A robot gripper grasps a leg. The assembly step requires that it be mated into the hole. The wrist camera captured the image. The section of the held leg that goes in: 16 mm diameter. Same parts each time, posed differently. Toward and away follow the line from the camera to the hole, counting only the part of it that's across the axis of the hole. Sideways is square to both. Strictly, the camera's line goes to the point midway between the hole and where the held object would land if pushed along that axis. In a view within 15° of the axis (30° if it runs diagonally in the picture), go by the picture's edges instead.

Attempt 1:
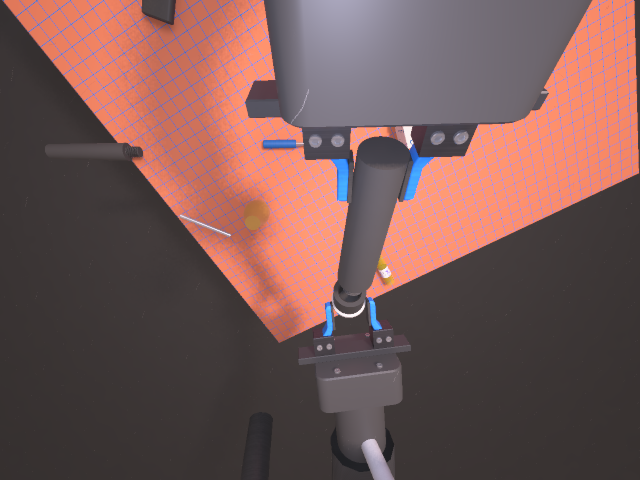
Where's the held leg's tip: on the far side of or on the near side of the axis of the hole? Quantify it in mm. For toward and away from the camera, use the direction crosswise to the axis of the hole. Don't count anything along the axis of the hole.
2.1 mm to the far side
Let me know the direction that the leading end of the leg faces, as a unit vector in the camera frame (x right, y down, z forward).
[0.00, 0.56, 0.83]

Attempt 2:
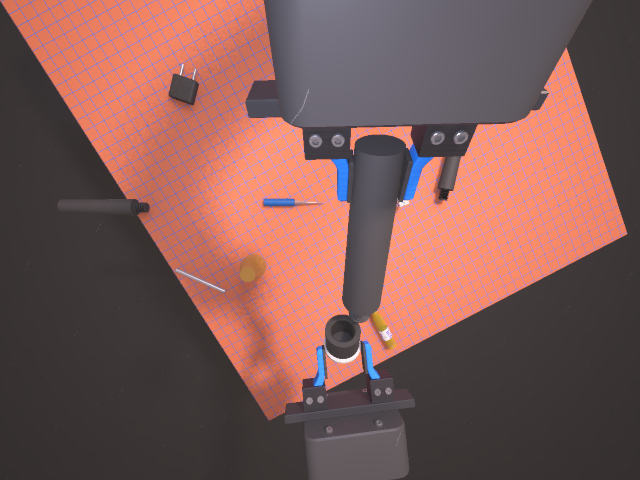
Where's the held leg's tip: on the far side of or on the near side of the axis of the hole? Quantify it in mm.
9.4 mm to the far side
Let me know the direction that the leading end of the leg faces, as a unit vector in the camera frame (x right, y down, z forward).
[0.03, 0.73, 0.68]

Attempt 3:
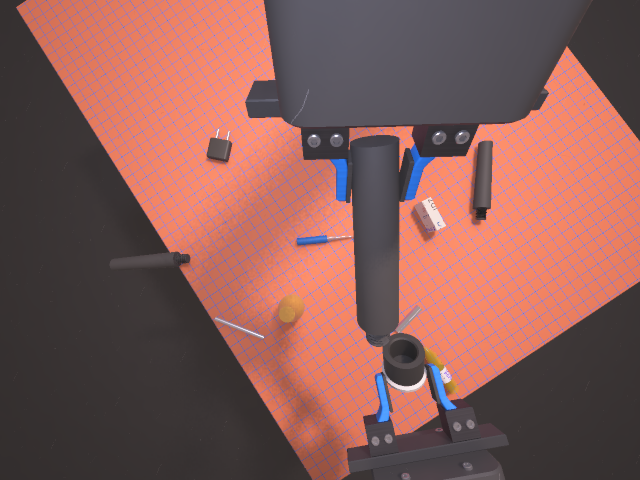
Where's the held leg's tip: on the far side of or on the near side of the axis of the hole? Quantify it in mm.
6.0 mm to the far side
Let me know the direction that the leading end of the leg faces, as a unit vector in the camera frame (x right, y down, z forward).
[0.12, 0.84, 0.52]

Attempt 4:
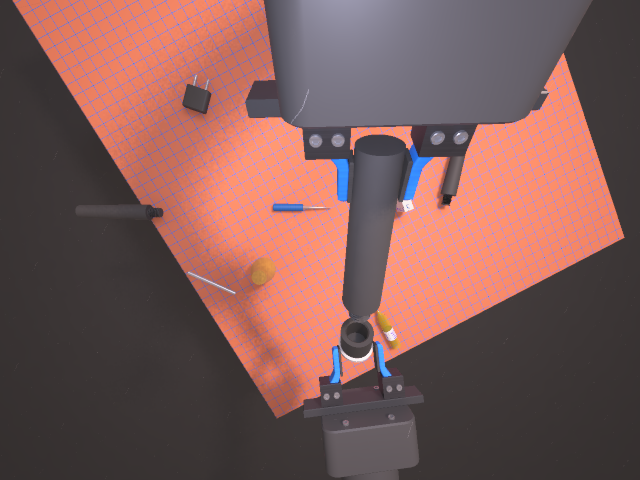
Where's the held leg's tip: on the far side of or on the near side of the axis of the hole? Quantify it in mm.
0.0 mm
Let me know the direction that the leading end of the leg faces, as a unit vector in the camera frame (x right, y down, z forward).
[0.03, 0.73, 0.68]

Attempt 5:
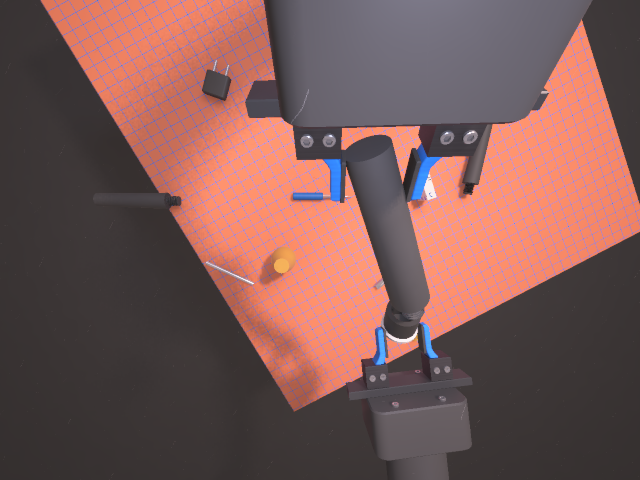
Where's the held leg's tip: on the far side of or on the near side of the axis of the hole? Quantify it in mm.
6.7 mm to the near side
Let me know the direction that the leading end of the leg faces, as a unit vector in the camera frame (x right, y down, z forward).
[0.36, 0.69, 0.62]

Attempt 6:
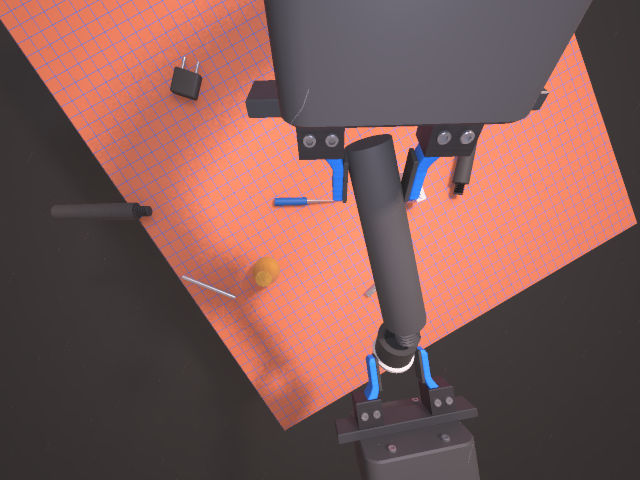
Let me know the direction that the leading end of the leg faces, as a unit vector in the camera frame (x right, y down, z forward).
[0.29, 0.83, 0.48]

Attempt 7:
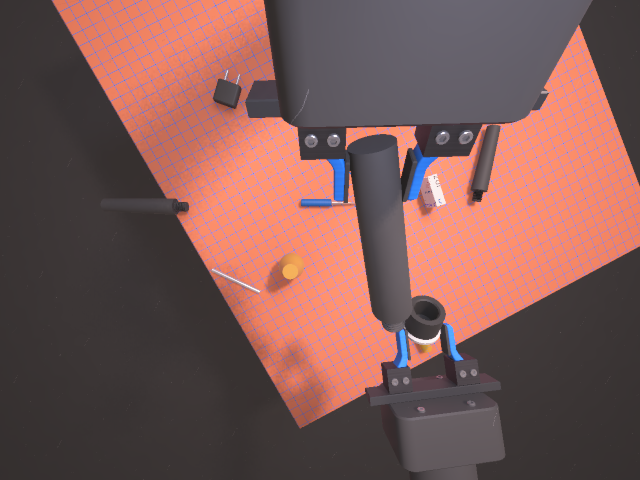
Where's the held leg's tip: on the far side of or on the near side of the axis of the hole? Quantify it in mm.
22.5 mm to the near side
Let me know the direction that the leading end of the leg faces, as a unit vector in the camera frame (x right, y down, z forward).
[0.23, 0.77, 0.59]
